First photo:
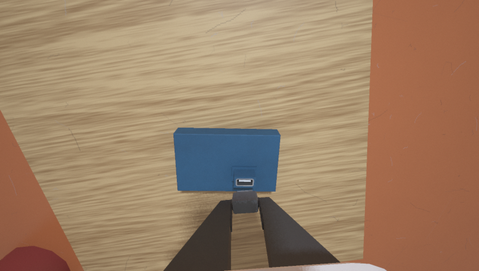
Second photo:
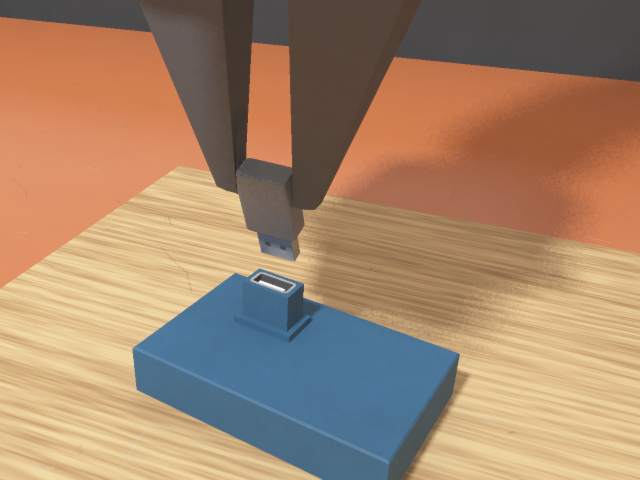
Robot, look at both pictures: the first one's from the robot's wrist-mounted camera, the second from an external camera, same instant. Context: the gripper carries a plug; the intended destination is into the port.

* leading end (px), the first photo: (244,193)
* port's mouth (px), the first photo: (244,182)
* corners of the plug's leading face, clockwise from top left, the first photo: (237,190), (252,189), (252,195), (237,196)
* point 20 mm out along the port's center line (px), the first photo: (246,197)
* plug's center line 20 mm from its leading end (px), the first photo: (245,200)
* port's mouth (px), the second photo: (273,282)
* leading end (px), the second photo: (280,252)
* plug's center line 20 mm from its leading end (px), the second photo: (272,208)
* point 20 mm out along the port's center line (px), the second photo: (274,227)
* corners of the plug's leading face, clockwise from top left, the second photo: (267,243), (300,252), (294,262), (261,252)
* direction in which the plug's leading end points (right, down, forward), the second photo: [0.09, 0.67, 0.74]
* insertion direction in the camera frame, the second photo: [-0.05, 0.88, 0.48]
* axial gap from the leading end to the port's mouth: 9 mm
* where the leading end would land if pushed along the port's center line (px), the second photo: (280,277)
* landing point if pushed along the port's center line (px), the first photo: (244,186)
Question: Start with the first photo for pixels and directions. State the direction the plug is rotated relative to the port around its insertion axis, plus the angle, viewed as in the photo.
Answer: counterclockwise, 5°
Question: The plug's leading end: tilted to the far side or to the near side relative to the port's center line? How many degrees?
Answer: 20° to the far side
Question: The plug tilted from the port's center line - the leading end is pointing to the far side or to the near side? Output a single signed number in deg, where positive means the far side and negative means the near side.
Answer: +20
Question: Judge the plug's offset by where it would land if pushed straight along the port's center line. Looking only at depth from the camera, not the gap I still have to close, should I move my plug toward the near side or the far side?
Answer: Toward the near side.
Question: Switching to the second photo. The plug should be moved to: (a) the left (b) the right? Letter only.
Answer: a
